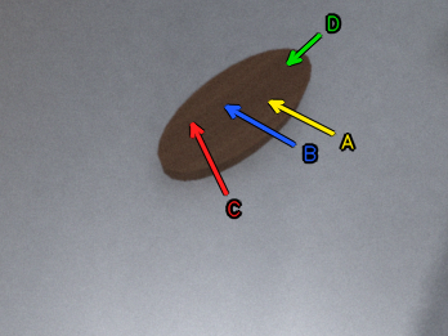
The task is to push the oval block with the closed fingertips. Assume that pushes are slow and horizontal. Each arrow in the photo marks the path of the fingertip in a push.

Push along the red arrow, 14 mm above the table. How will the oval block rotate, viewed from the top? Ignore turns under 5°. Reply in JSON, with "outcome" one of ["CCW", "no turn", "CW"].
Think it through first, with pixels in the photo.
The push goes from [226, 193] to [192, 124].
In the photo, it goes mostly up.
The center of mass is at [234, 116].
The push's line passes left of the center of mass.
Pushing up, left of the center of mass, turns it clockwise.
Answer: {"outcome": "CW"}
